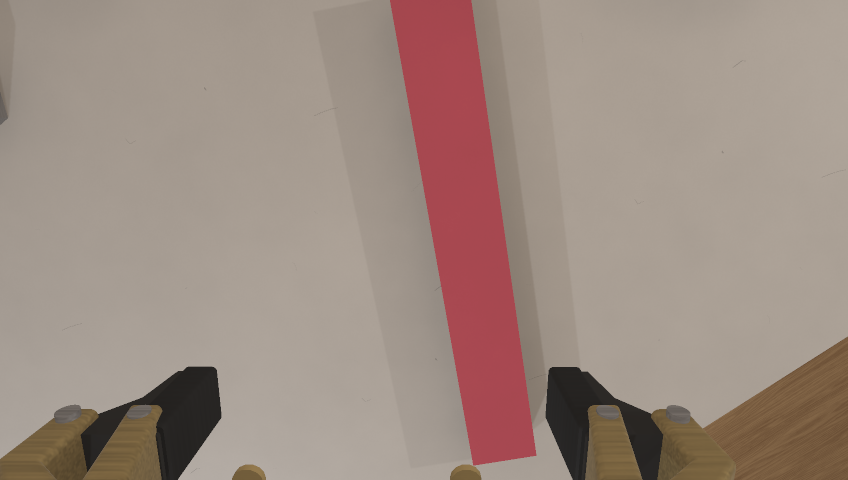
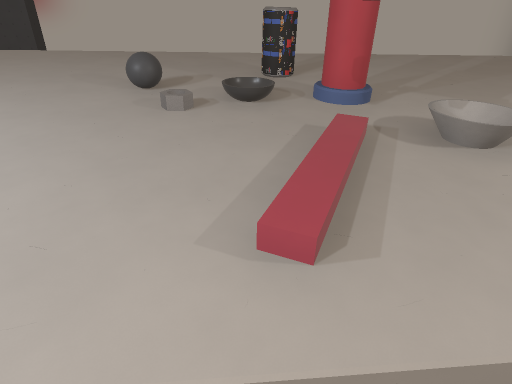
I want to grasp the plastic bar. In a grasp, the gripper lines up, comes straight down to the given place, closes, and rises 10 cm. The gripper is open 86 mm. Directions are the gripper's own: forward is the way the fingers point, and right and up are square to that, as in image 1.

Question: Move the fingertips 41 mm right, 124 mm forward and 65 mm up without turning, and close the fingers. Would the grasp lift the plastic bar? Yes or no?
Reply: Yes

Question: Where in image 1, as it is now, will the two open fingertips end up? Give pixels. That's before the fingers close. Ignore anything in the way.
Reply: [397, 137] and [571, 137]

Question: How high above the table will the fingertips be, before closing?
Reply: 9 mm

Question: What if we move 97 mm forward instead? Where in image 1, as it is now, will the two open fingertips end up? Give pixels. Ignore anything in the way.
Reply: [308, 279] and [492, 280]

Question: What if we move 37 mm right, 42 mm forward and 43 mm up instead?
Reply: [372, 207] and [631, 207]

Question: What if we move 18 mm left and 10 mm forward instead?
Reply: [169, 374] and [473, 374]

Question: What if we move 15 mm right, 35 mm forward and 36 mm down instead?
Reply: [314, 430] and [556, 430]

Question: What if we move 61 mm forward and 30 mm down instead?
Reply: [290, 377] and [502, 377]

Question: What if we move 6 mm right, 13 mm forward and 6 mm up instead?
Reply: [259, 349] and [558, 349]
